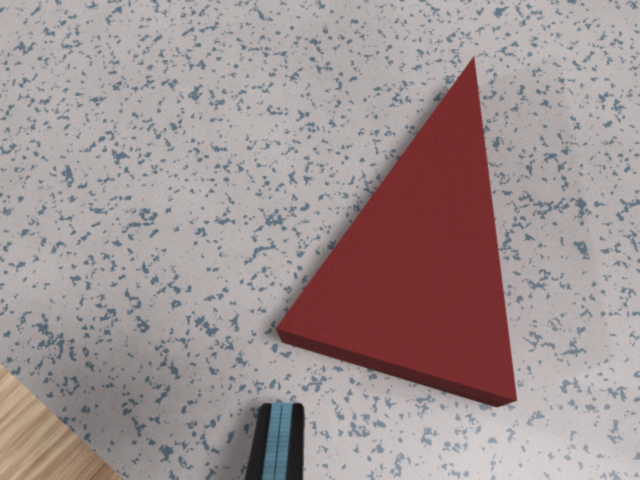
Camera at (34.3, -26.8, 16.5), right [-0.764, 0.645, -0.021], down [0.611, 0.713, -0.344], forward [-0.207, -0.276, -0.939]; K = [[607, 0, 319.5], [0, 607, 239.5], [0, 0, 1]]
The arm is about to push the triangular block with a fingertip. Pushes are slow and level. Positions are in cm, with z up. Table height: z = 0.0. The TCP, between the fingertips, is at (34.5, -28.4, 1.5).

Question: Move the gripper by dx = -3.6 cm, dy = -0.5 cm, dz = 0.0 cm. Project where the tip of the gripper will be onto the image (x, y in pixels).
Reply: (378, 299)

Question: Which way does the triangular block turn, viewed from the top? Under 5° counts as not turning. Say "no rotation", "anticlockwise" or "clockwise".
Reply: no rotation
